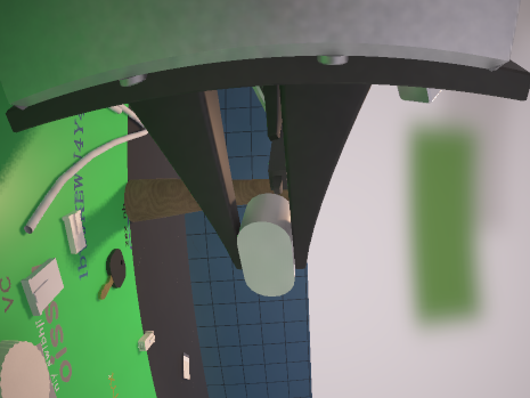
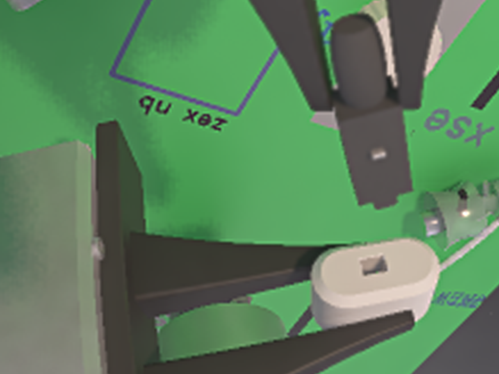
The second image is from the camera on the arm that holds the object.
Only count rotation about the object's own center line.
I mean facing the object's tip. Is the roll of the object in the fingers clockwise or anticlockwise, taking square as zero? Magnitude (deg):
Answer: clockwise, 18°
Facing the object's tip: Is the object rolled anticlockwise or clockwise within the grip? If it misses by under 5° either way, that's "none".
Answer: clockwise
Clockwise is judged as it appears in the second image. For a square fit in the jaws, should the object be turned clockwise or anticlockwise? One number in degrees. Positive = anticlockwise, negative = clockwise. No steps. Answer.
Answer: -18
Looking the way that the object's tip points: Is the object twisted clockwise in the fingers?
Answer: no
